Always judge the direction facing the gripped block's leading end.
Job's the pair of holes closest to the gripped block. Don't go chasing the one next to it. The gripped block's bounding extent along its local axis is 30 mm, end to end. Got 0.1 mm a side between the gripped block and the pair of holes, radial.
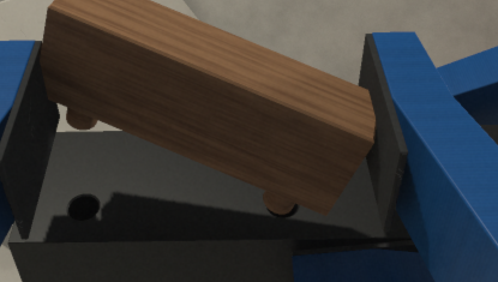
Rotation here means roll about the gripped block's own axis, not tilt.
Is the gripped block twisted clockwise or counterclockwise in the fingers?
counterclockwise
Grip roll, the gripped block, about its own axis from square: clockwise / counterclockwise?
counterclockwise
